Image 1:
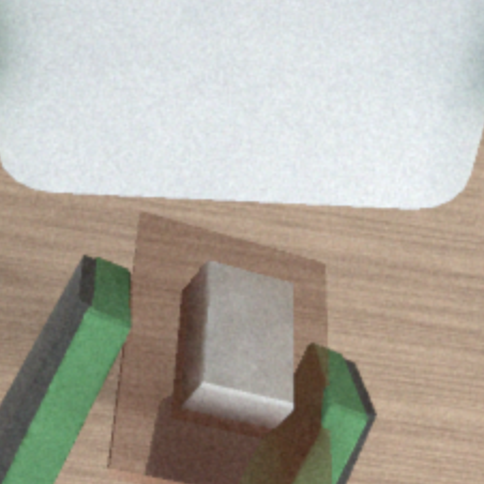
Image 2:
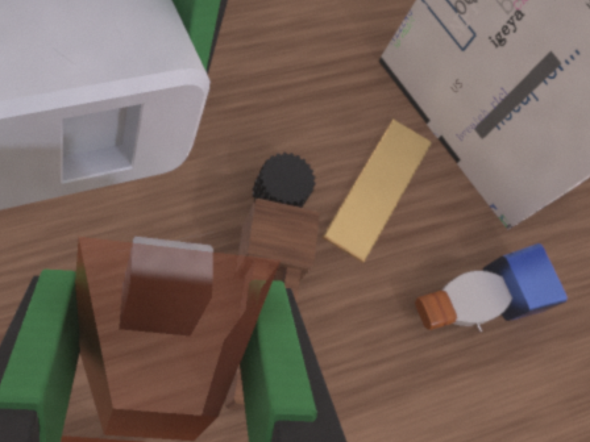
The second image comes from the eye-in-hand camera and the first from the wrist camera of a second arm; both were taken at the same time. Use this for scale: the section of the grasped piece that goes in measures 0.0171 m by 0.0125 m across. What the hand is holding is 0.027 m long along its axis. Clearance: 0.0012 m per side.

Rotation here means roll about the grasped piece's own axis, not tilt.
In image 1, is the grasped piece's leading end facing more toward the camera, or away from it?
Toward
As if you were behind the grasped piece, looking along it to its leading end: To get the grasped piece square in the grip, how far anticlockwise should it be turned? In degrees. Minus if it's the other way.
8
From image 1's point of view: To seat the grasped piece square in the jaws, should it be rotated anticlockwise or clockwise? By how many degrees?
Clockwise, 8°
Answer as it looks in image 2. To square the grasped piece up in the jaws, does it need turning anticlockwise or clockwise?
Anticlockwise
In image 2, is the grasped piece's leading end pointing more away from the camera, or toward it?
Away
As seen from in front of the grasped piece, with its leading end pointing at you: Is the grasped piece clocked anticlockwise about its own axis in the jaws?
Yes
